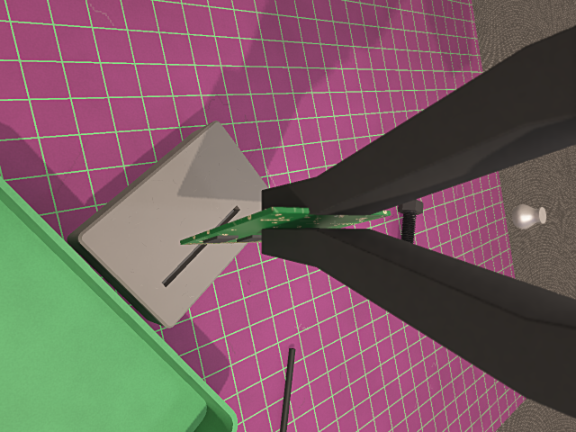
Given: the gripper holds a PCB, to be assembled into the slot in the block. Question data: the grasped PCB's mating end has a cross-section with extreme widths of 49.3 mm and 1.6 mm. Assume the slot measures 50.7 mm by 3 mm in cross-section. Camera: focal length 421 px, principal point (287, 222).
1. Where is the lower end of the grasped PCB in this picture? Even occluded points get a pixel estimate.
(237, 241)

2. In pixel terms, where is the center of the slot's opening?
(203, 243)

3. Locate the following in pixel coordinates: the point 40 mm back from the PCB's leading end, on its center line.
(302, 222)

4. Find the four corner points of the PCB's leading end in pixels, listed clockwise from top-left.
(181, 240), (284, 238), (285, 241), (181, 244)

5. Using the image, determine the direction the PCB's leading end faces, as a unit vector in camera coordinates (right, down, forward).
[-0.62, 0.19, 0.76]

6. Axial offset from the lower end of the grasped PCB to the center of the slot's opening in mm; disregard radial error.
28.6 mm

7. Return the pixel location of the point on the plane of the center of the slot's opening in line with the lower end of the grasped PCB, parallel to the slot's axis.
(205, 242)

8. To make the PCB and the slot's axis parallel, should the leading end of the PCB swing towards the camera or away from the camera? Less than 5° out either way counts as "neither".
neither

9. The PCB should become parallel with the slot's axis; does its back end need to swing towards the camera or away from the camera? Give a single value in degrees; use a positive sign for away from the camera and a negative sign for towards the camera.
-1.8

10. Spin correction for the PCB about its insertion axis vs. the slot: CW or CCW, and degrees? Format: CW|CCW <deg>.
CCW 41.8

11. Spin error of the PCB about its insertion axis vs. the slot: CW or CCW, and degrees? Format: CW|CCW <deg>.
CW 41.8
